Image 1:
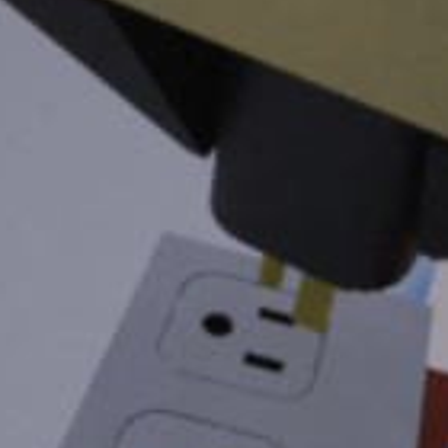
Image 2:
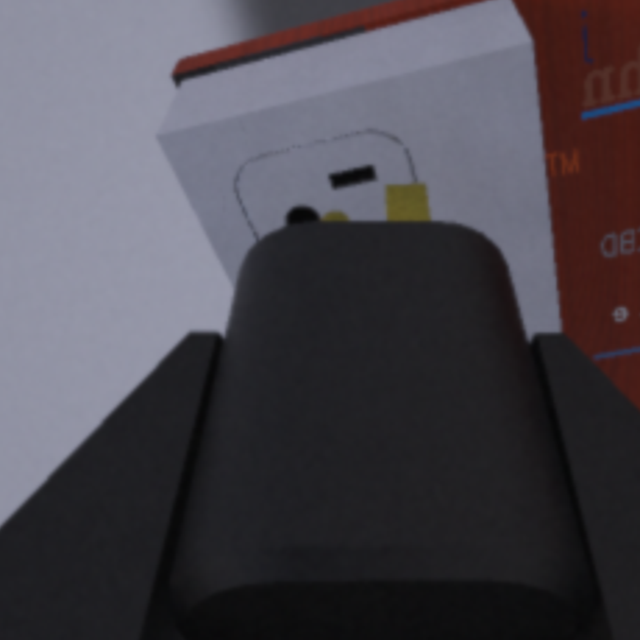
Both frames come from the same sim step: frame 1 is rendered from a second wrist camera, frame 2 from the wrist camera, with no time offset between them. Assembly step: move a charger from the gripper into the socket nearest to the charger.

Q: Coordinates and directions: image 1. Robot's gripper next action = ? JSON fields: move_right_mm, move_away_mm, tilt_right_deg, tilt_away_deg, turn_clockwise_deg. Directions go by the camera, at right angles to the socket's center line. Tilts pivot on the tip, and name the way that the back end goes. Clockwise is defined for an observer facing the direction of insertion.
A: {"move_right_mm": -8.0, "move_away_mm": -3.4, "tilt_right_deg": 0, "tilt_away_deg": 0, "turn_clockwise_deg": -14}
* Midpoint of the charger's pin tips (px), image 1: (296, 294)
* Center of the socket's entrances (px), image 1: (246, 332)
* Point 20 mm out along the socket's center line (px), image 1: (260, 259)
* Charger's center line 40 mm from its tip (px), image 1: (344, 112)
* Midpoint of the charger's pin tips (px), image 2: (372, 220)
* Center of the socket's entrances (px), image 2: (334, 213)
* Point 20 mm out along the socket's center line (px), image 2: (330, 287)
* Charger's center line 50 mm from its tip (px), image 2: (377, 499)
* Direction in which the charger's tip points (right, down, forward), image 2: [0.00, -0.65, 0.76]
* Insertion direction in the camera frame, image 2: [0.00, -0.65, 0.76]
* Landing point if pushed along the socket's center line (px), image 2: (371, 186)
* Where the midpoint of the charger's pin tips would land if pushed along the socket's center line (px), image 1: (287, 329)
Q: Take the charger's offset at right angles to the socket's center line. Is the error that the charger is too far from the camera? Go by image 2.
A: No
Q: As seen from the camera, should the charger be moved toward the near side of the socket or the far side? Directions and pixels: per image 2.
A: far
